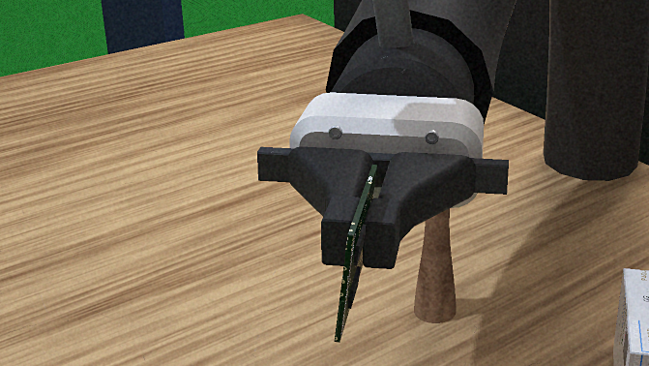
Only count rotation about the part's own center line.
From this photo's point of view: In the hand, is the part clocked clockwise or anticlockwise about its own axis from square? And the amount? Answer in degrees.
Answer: 7° clockwise

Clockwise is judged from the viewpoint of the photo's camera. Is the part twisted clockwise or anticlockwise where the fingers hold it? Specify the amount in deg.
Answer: 7° clockwise
